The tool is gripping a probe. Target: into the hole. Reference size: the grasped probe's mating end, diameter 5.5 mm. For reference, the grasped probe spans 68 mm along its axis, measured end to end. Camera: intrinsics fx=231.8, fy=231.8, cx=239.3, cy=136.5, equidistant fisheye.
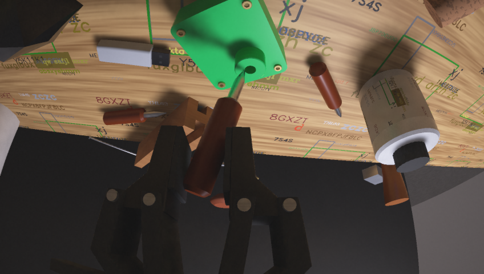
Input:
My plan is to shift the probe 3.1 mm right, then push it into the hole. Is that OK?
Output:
No. Tilt the probe's back end 17° right and 6° toward the camera, pivoting on its tip. Then make that move, and slide it straight in.
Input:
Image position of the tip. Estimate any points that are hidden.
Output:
[244, 70]
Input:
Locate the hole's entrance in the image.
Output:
[250, 69]
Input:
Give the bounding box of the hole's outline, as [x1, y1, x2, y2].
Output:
[244, 65, 256, 73]
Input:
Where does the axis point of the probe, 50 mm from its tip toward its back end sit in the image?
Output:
[209, 154]
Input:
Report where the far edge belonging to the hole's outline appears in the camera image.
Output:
[250, 73]
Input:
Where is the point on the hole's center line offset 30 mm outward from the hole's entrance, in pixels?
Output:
[250, 115]
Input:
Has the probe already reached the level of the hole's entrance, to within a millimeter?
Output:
Yes
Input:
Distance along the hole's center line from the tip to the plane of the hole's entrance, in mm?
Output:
0.3 mm
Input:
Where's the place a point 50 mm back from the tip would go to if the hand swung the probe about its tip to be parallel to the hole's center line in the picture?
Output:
[243, 155]
